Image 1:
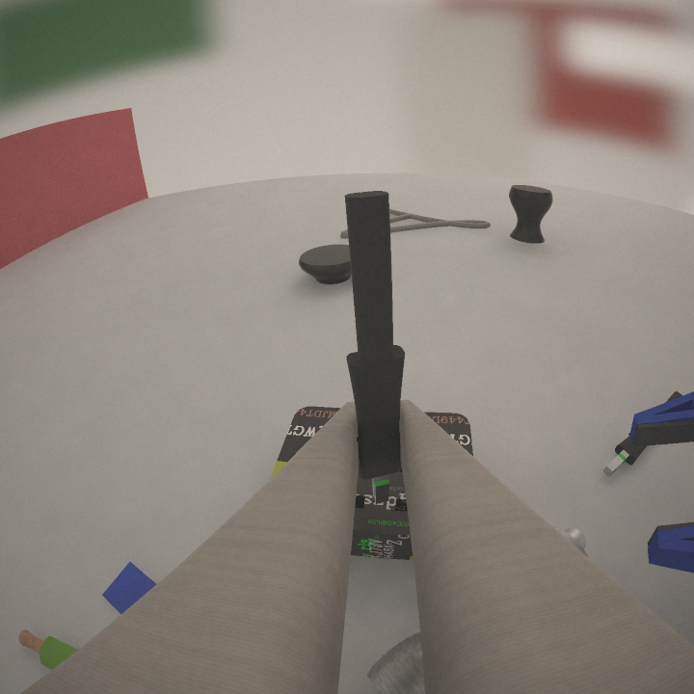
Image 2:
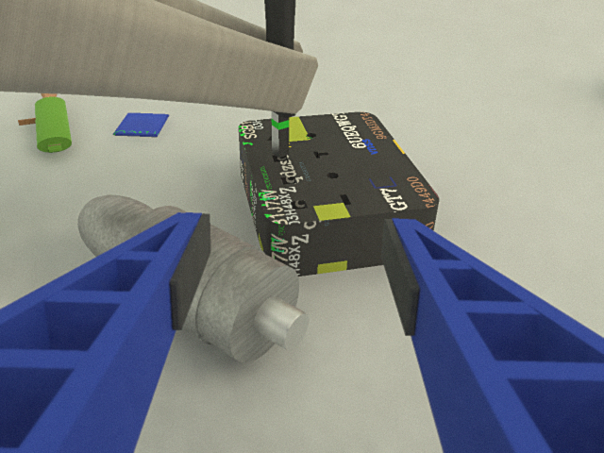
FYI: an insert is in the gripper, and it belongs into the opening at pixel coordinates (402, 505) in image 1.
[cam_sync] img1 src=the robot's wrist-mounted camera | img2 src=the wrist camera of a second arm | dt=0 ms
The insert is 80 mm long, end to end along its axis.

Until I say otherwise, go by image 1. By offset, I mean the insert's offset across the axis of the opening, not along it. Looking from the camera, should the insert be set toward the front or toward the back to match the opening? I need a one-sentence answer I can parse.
It should be set toward the back.
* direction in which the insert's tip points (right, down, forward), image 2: [-0.03, 0.82, 0.57]
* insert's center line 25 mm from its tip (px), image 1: (379, 441)
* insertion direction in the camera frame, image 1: [0.08, 0.83, 0.56]
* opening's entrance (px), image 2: (289, 179)
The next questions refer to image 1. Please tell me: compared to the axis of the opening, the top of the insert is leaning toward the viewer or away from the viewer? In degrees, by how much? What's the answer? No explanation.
0.0 deg
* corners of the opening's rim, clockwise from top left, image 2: (280, 177), (294, 175), (297, 182), (283, 184)
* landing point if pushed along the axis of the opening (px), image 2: (280, 169)
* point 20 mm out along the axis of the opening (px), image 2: (289, 117)
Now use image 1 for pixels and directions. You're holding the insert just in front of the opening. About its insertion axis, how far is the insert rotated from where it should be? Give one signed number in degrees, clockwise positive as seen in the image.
-21.8°
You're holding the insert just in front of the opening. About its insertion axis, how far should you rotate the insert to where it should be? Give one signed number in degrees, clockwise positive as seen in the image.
+21.8°
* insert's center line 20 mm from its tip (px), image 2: (280, 90)
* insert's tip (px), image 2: (280, 154)
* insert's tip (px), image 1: (380, 497)
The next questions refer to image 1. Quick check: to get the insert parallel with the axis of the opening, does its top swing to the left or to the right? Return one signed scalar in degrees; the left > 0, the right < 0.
0.0
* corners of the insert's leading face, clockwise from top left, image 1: (372, 494), (385, 491), (388, 501), (376, 504)
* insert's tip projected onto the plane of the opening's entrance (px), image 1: (380, 507)
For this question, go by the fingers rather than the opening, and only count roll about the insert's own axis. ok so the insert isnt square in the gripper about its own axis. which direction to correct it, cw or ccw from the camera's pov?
cw
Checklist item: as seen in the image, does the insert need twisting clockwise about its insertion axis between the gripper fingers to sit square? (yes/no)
Yes
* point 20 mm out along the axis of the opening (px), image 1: (405, 465)
